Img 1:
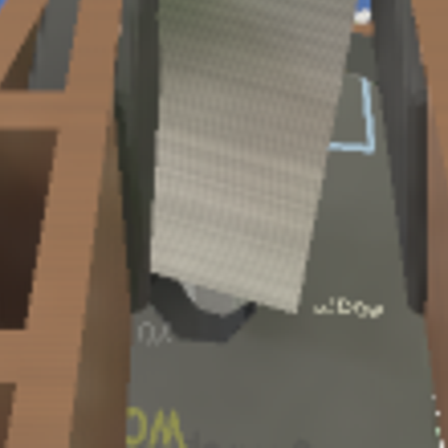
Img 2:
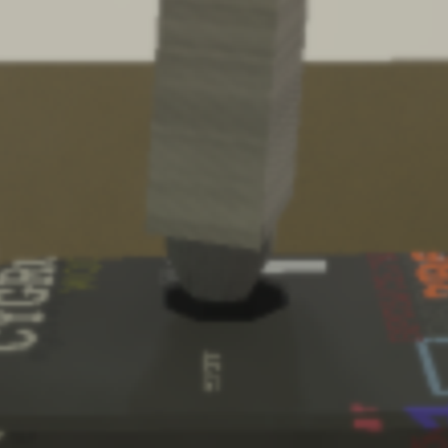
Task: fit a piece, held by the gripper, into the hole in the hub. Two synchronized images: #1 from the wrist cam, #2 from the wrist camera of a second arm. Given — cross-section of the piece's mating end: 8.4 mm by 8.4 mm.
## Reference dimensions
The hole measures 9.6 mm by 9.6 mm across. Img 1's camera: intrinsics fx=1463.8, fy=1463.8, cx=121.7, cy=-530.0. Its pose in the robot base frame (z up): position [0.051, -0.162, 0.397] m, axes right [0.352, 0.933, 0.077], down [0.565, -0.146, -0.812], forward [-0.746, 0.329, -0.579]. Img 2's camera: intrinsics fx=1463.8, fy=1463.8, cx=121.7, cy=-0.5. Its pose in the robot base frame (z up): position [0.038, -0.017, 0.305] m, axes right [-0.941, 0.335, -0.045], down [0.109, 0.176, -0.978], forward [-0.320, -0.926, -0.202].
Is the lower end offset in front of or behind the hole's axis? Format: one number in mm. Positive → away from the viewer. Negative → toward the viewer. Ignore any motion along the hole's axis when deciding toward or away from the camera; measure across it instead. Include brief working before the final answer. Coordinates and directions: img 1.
Img 1: lower end at [217, 285], hole at [201, 283]
Img 2: lower end at [217, 288], hole at [225, 295]
Let g be the gap along the axis, d the offset away from img 1's camera, and s the offset to the right in img 1
s ≈ 1.4 mm
In img 1 it looks 0.2 mm out along the axis: 0.45 g + 0.89 d - 0.01 s = 0.2
In img 2 it looks 0.5 mm out along the axis: 0.92 g - 0.09 d - 0.38 s = 0.5
Solving: g = 1.1 mm, d = -0.3 mm
Final answer: -0.3

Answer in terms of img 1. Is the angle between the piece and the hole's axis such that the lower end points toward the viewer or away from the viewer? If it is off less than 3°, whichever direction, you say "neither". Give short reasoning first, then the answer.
If it were straight, the piece would be seen about 27° from end-on
It's seen about 32° from end-on
Its rear end leans 32 - 27 = 5° away from the viewer, so its lower end points toward the viewer
Final answer: toward

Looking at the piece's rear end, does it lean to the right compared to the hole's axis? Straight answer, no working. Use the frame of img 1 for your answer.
no
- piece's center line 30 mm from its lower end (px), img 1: [249, 70]
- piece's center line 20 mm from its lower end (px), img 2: [233, 48]
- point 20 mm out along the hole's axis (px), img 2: [218, 59]
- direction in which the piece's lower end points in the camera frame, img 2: [-0.05, 0.98, 0.18]
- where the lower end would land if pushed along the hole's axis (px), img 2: [217, 302]
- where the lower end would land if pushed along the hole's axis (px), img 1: [215, 291]

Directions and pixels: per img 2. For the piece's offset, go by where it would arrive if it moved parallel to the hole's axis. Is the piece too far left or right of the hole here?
left
